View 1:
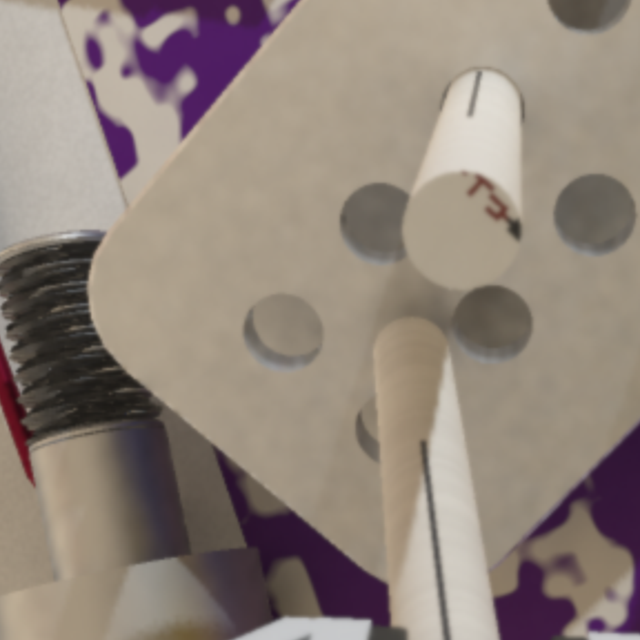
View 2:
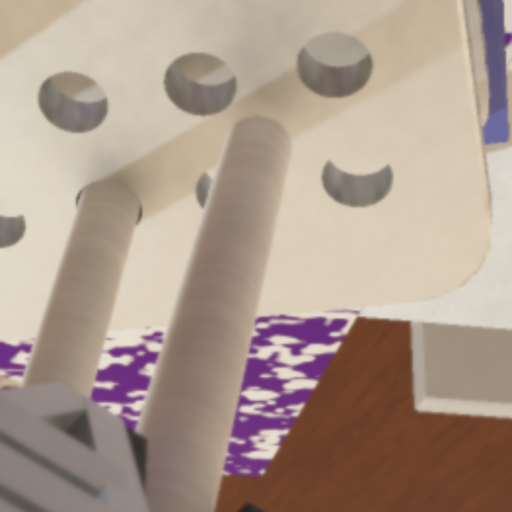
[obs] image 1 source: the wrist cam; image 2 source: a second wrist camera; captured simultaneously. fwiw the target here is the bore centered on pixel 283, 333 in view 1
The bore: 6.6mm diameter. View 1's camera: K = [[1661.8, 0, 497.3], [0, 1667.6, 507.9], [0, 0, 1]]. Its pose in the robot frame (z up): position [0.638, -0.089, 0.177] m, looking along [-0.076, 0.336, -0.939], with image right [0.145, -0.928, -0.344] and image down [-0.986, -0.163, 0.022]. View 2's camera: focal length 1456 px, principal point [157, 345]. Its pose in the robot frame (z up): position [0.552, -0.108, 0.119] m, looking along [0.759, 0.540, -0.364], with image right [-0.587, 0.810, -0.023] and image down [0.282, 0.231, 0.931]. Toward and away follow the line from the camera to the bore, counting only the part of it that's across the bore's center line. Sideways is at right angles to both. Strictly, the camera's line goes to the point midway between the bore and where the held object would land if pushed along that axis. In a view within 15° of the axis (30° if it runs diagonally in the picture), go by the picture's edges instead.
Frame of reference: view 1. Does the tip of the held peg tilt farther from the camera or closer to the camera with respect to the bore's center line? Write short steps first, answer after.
Tip at [411, 352]
30 mm back along its center line: [432, 530]
If it were straight, that would be at [381, 478]
The difference has a component of 32.8 px farther from the camera
At about 15.03 px/mm, that's 32.8 / 15.03 = 2.2 mm
Its tail end leans asin(2.2 / 30) = 4° that way, so its tip points closer to the camera
Final answer: closer

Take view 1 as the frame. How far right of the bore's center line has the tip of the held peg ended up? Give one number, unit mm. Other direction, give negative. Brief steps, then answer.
Tip at [411, 352], bore at [283, 333]
Gap along the axis ≈ 5.1 mm
Pushed straight in, it lands at [415, 336]
Its miss has a component of 124.1 px right
Scale that way ≈ 12.29 px/mm
Offset = 124.1 / 12.29 = 10.1 mm
Final answer: 10.1
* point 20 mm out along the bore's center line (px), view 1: [245, 403]
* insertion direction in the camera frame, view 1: [0.01, -0.35, 0.94]
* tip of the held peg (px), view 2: [258, 147]
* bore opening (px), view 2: [357, 178]
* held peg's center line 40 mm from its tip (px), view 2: [188, 413]
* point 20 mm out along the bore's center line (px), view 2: [344, 321]
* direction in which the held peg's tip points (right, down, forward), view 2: [0.17, -0.55, 0.82]
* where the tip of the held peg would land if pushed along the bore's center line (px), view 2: [264, 114]
